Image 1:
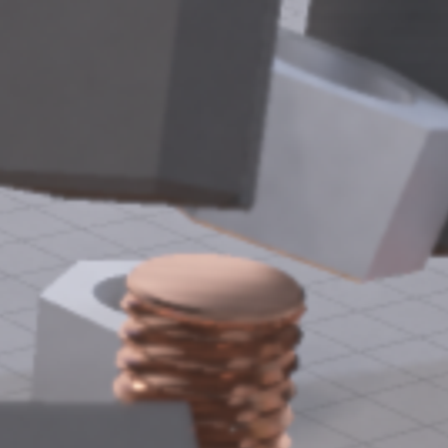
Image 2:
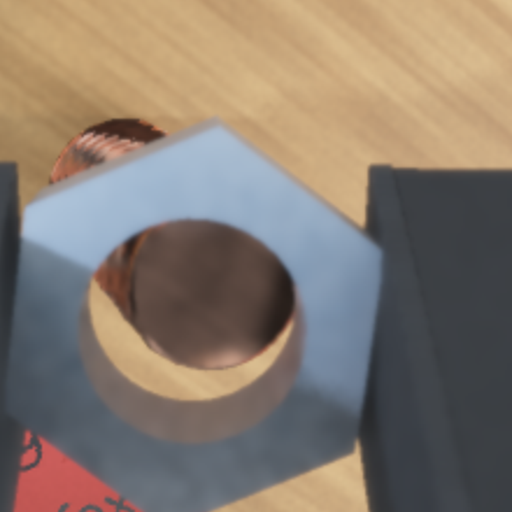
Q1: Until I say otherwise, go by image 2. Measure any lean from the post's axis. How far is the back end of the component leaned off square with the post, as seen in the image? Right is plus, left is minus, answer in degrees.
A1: -15.4°
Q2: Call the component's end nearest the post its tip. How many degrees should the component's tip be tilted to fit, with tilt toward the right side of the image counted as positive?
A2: -15.4°
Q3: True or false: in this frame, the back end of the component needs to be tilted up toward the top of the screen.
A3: False
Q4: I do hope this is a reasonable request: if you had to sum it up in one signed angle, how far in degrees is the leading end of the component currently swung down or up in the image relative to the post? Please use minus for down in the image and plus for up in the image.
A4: -7.1°
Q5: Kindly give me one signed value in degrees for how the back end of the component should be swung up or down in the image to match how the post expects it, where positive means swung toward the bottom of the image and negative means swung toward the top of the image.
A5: +7.1°
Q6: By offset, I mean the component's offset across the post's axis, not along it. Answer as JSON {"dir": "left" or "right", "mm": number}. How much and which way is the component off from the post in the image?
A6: {"dir": "left", "mm": 2.9}
